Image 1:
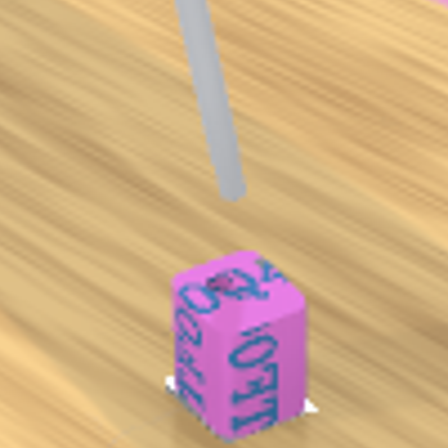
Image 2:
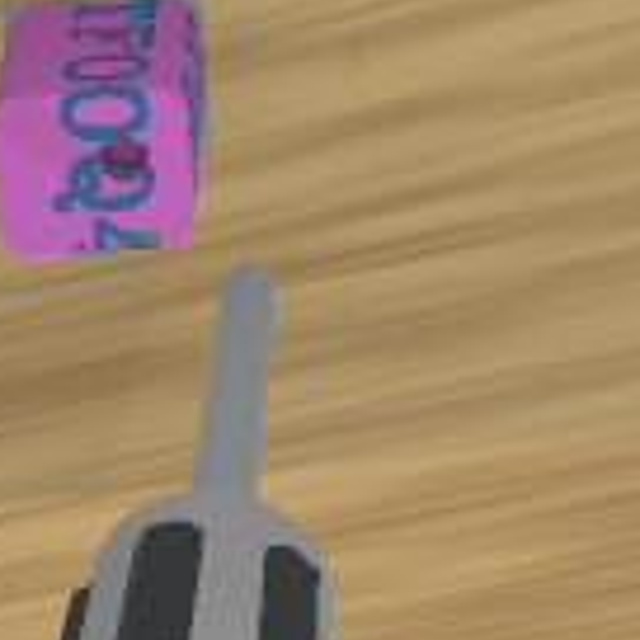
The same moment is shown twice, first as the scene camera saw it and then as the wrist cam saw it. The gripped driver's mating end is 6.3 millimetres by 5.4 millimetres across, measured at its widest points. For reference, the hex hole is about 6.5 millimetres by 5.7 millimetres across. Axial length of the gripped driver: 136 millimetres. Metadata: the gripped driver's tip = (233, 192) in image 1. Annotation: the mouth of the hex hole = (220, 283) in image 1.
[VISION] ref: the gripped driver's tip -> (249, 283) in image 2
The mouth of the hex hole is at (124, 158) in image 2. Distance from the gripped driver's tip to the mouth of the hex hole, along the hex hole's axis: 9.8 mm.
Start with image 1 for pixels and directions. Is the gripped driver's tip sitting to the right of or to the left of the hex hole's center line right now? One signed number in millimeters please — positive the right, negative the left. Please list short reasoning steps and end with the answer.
Leading end at (233, 192), hex hole at (220, 283)
Gap along the axis ≈ 9.8 mm
Pushed straight in, it lands at (234, 231)
Its miss has a component of 15.2 px to the right
Scale that way ≈ 4.79 px/mm
Offset = 15.2 / 4.79 = 3.2 mm
Answer: 3.2
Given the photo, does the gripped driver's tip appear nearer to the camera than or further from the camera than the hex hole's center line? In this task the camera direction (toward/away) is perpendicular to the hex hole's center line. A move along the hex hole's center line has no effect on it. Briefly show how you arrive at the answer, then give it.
Image 1: leading end at (233, 192), hex hole at (220, 283)
Image 2: leading end at (249, 283), hex hole at (124, 158)
Let g be the gap along the axis, d the offset away from image 1's camera, and s the offset to the right in image 1
s ≈ 3.2 mm
In image 1 it looks 18.9 mm out along the axis: 0.8 g + 0.6 d = 18.9
In image 2 it looks 16.7 mm across the axis (right is positive): 0.95 d - 0.31 s = 16.7
Solving: g = 9.7 mm, d = 18.6 mm
Answer: Further
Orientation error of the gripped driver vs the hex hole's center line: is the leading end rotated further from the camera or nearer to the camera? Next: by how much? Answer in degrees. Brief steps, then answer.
If it were straight, the gripped driver would be seen about 55° from end-on
It's seen about 49° from end-on
Its rear end leans 55 - 49 = 6° nearer to the camera, so its leading end points further from the camera
Answer: Further, 6°
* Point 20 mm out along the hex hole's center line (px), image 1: (218, 204)
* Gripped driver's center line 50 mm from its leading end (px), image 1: (192, 8)
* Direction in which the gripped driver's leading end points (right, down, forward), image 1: [0.16, 0.74, 0.66]
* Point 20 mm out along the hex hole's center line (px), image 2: (112, 244)
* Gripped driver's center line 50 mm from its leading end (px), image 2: (225, 472)
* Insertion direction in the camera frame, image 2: [0.13, -0.64, 0.76]
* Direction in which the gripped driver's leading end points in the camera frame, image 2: [0.18, -0.48, 0.86]
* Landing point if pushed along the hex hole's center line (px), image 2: (251, 240)
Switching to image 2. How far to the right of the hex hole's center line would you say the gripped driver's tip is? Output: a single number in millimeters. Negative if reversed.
15.9
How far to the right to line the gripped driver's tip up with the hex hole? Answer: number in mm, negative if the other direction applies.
-15.9
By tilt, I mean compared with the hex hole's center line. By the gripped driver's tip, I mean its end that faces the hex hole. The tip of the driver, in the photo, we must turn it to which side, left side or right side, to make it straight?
left
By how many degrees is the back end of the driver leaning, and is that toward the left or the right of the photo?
3°, toward the left.
